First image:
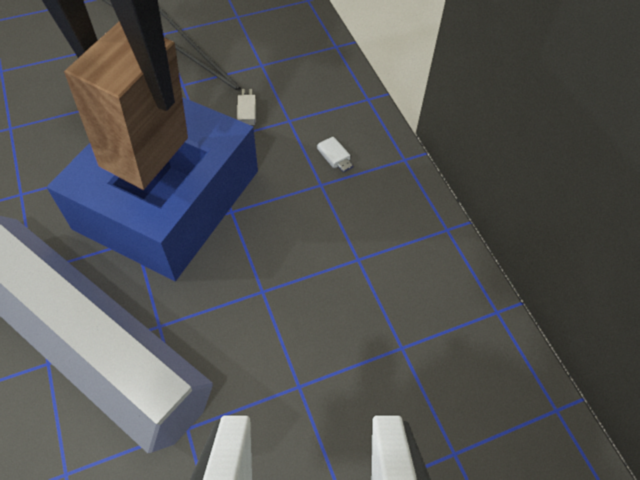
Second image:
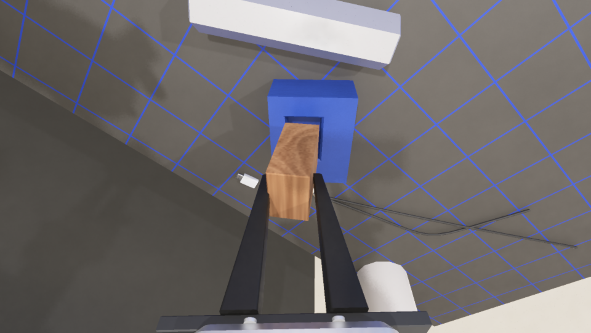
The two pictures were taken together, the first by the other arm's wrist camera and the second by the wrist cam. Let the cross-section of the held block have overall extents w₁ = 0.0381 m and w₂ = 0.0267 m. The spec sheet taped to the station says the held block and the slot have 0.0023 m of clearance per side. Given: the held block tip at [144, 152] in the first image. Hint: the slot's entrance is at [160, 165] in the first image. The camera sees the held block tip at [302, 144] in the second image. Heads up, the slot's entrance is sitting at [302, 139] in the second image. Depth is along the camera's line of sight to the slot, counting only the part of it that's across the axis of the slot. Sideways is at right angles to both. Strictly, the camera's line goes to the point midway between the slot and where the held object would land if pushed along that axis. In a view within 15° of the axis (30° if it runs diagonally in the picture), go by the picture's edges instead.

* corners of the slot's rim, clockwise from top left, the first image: [159, 129], [206, 149], [160, 205], [111, 182]
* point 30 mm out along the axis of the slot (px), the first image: [147, 126]
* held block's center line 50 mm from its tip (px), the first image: [127, 81]
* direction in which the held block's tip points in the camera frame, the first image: [-0.10, 0.50, 0.86]
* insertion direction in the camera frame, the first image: [-0.02, 0.54, 0.84]
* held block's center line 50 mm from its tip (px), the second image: [291, 183]
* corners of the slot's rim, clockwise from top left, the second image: [284, 117], [321, 118], [319, 160], [285, 158]
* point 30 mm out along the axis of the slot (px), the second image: [301, 159]
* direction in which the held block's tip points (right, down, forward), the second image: [0.16, -0.59, 0.79]
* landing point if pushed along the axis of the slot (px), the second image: [302, 133]
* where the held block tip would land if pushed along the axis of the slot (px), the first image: [152, 174]
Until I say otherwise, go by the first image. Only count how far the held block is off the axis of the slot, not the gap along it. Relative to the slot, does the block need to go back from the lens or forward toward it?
Back from the lens, 4.5 mm.
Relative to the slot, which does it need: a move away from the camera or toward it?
away
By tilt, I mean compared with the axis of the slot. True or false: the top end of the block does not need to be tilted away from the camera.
False
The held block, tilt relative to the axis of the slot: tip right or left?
left
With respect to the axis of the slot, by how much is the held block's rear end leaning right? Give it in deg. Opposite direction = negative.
3
